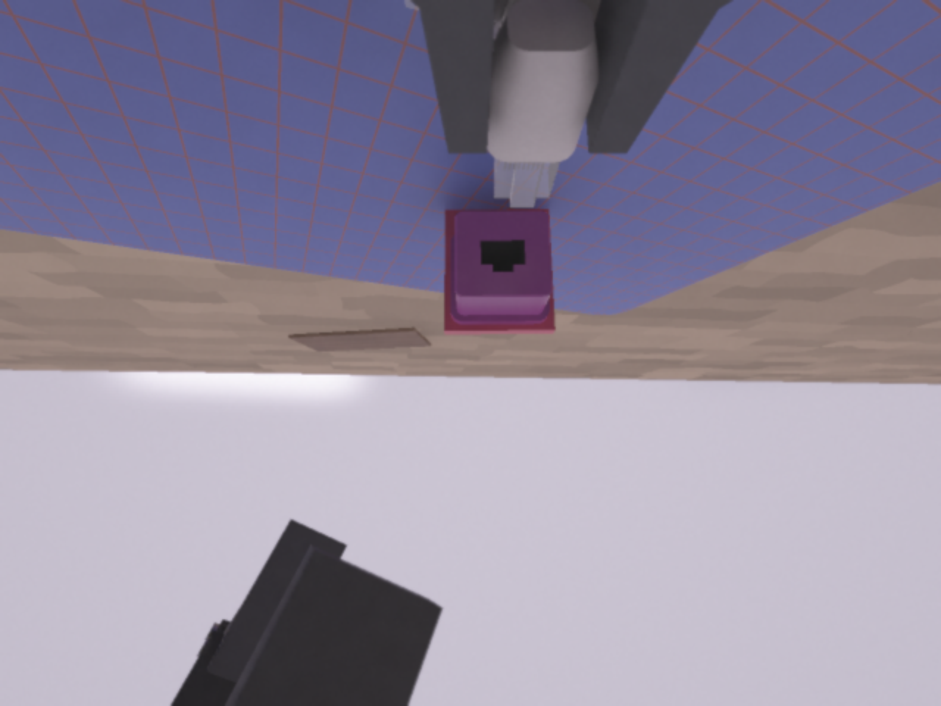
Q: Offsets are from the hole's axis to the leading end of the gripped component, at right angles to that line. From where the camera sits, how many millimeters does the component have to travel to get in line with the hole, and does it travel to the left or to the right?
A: 1.6 mm, to the left
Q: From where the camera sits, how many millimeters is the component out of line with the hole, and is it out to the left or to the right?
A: 1.6 mm, to the right
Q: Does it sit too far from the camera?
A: Yes.
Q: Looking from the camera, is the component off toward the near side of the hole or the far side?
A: Far side
